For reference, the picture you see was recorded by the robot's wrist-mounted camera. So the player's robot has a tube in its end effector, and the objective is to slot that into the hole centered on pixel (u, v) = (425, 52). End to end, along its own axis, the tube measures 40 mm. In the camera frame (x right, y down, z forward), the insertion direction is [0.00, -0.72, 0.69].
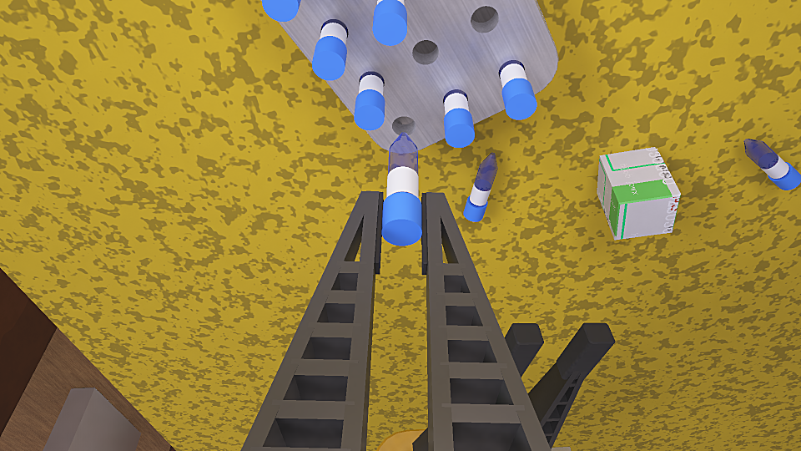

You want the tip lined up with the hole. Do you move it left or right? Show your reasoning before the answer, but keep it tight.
Tip at (403, 134), hole at (425, 52)
Gap along the axis ≈ 41.7 mm
Pushed straight in, it lands at (403, 64)
Its miss has a component of 22.5 px left
Scale that way ≈ 2.82 px/mm
Offset = 22.5 / 2.82 = 8.0 mm
=> Right

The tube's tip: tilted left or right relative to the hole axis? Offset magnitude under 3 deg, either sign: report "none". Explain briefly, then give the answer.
Tip at (403, 134)
30 mm back along its center line: (402, 205)
If it were straight, that would be at (404, 203)
The difference has a component of 1.9 px left
At about 3.75 px/mm, that's 1.9 / 3.75 = 0.5 mm
Its rear end leans asin(0.5 / 30) = 1° that way, so its tip points right
=> none

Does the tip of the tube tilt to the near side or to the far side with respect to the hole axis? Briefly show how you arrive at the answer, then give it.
Tip at (403, 134)
30 mm back along its center line: (402, 205)
If it were straight, that would be at (404, 203)
The difference has a component of 2.4 px to the far side
At about 2.71 px/mm, that's 2.4 / 2.71 = 0.9 mm
Its rear end leans asin(0.9 / 30) = 2° that way, so its tip points to the near side
=> Near side

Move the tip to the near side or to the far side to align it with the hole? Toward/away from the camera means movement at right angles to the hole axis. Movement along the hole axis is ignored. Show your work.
Tip at (403, 134), hole at (425, 52)
Gap along the axis ≈ 41.7 mm
Pushed straight in, it lands at (403, 64)
Its miss has a component of 11.0 px to the far side
Scale that way ≈ 2.58 px/mm
Offset = 11.0 / 2.58 = 4.3 mm
=> Near side

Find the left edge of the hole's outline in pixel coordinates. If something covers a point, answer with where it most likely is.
(412, 53)

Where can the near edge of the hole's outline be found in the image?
(425, 40)

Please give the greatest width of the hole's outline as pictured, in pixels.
27 px

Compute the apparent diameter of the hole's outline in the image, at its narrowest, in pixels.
24 px

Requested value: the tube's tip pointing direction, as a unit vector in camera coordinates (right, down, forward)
[0.02, -0.74, 0.67]

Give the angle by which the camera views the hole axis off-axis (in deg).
28 deg

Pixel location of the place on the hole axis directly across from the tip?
(429, 122)
